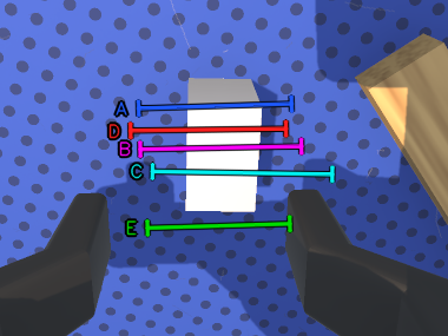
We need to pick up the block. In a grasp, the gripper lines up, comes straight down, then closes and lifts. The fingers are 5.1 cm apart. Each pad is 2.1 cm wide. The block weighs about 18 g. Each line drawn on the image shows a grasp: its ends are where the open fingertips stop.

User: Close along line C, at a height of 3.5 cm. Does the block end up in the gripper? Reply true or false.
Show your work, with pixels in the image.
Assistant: Open fingertips: [152, 171] and [332, 174]
Way in: clear.
Between the pads: nothing. They close 0.7 cm short of it.
Answer: false
